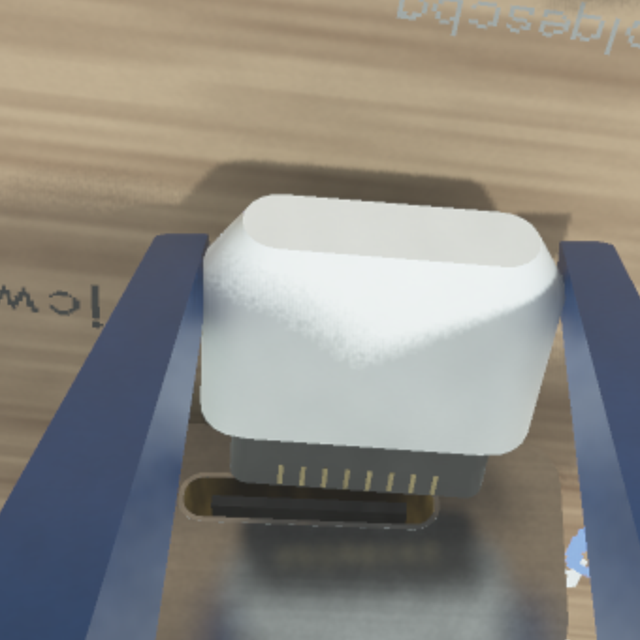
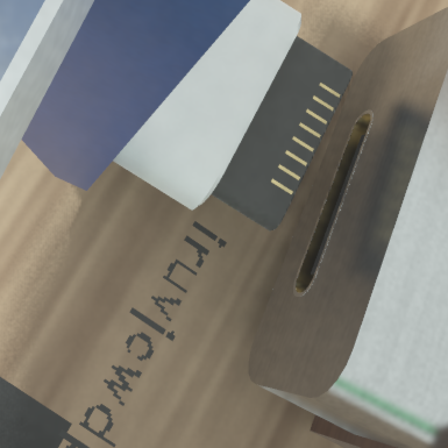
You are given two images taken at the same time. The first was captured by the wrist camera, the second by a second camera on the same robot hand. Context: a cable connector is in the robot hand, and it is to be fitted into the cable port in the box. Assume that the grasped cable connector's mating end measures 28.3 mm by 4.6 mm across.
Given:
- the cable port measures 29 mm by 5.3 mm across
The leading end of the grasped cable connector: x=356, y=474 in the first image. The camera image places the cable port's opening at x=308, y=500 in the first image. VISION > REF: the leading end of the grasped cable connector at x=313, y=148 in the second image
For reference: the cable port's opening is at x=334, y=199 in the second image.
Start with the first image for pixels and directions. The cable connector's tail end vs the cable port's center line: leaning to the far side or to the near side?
Far side
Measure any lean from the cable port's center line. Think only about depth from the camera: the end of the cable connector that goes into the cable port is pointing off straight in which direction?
Toward the camera
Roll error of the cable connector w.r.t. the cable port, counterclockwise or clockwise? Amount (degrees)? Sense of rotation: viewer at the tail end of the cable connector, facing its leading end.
1° counterclockwise
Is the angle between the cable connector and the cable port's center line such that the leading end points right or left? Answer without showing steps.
Left
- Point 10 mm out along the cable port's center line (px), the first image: x=306, y=452
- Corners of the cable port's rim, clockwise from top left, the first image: x=187, y=476, x=433, y=485, x=432, y=525, x=181, y=515
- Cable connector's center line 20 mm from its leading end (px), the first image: x=373, y=360
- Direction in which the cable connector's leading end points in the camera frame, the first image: [-0.10, 0.71, 0.70]
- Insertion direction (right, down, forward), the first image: [-0.01, 0.68, 0.74]
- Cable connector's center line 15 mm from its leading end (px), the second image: x=227, y=94
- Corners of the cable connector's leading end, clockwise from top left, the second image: x=343, y=76, x=356, y=68, x=278, y=228, x=267, y=232
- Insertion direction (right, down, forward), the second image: [0.87, 0.48, 0.11]
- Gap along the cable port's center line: 5.9 mm
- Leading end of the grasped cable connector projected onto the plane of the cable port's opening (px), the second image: x=346, y=166
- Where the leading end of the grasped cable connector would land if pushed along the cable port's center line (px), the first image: x=356, y=502
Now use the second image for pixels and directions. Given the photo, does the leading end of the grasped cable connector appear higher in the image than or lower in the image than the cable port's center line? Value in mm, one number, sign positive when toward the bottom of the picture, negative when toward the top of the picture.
-5.2
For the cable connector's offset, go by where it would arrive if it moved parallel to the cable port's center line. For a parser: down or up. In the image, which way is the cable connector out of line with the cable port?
up
